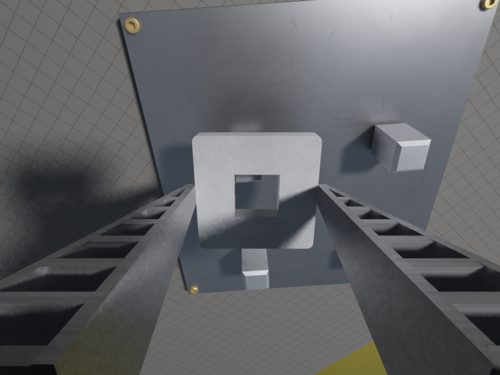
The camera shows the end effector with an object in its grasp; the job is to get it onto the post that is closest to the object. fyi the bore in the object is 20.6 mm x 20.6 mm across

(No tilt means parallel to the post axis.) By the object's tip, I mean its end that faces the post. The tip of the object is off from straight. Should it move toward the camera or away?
toward
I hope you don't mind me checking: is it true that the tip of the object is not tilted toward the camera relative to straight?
Yes
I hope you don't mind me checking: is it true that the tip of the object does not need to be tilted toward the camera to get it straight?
No
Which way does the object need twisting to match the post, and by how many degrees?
Counterclockwise, 4°
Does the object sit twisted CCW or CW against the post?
It sits twisted 4° CW.
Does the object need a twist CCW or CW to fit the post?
It needs a 4° twist CCW.
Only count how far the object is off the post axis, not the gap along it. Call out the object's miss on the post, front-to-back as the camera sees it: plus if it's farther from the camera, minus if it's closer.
+5 mm
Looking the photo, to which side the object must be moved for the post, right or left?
Left
